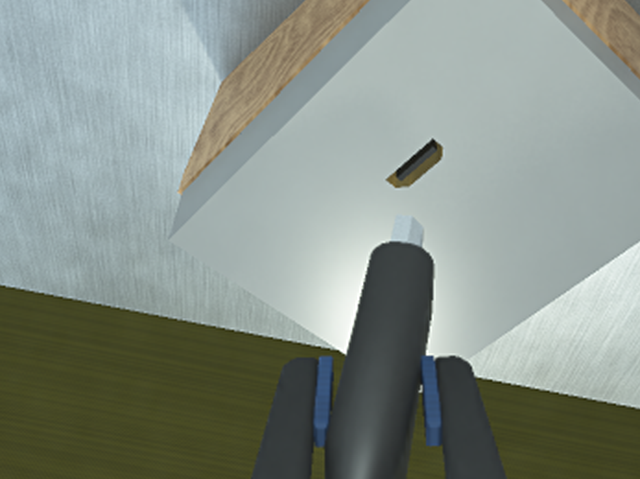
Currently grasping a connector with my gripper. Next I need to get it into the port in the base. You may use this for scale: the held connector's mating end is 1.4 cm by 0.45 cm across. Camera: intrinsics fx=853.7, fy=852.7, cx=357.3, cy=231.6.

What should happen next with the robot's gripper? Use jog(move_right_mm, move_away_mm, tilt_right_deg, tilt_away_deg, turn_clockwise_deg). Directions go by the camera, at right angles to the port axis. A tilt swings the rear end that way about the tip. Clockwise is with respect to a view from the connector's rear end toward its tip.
jog(2.5, 13.6, 10, -3, 44)

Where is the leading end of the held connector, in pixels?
[409, 246]

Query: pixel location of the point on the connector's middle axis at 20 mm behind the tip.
[392, 334]

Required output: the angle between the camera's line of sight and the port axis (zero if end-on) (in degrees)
33.8

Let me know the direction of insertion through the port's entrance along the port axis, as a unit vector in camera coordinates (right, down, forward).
[0.01, -0.62, 0.79]

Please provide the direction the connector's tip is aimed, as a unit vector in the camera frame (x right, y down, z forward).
[0.18, -0.66, 0.73]

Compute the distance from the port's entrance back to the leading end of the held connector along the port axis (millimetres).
44.3

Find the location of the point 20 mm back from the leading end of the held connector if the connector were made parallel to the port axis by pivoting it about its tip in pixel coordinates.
[414, 329]

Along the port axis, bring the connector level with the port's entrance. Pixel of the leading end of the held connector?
[401, 113]
